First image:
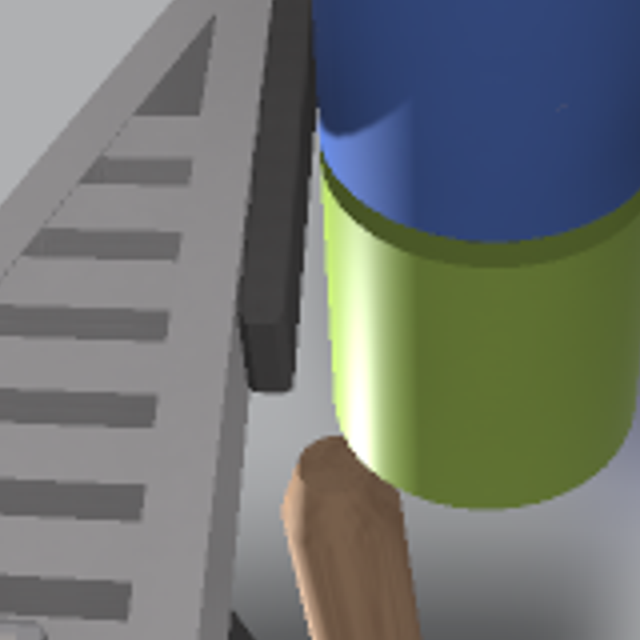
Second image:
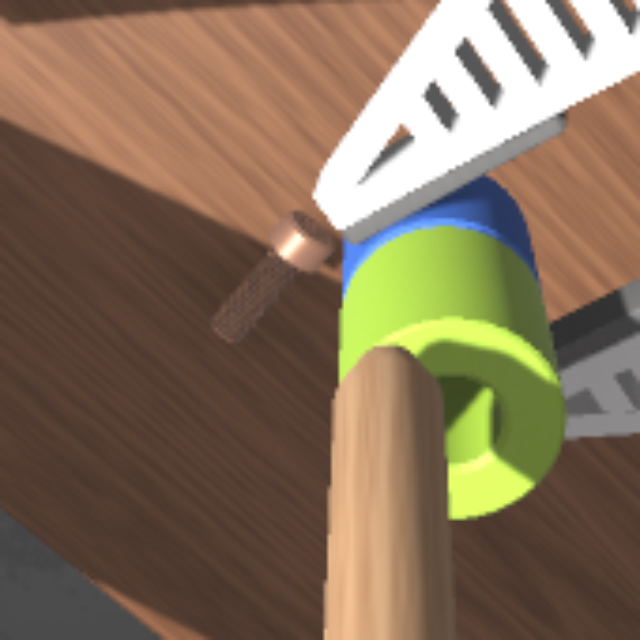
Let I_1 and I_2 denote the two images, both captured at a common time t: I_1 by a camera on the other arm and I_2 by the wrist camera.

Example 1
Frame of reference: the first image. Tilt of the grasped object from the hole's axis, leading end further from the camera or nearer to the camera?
nearer

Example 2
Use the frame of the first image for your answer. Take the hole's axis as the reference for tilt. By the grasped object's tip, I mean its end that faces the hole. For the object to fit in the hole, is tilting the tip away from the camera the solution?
Yes

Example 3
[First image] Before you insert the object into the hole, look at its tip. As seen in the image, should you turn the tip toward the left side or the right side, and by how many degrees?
The right side, 4 degrees
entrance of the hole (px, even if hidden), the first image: (485, 395)
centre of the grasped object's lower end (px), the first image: (333, 464)
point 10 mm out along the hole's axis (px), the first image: (482, 490)
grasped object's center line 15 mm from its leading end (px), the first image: (355, 582)
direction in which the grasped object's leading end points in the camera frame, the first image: [-0.05, -0.78, -0.63]
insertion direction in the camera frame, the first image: [0.01, -0.81, -0.59]
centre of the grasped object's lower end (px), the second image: (388, 370)
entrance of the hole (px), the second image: (452, 424)
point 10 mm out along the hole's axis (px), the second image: (456, 482)
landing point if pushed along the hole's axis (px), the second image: (388, 333)
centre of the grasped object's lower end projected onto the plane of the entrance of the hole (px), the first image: (328, 396)

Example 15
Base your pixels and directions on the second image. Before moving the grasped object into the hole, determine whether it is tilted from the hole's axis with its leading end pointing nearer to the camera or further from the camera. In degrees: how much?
5° nearer
